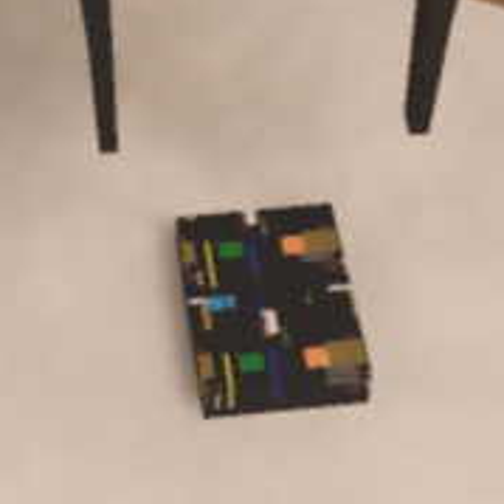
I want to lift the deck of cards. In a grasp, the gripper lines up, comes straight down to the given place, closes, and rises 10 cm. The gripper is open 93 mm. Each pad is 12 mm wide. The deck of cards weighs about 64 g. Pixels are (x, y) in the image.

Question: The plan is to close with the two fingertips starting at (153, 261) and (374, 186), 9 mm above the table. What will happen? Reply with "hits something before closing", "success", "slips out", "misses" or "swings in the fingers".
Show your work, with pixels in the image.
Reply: Way in: clear.
The fingers overlap it by 8 mm from their tips.
They meet a corner or a slope.
That's too steep for friction to hold.
Answer: slips out
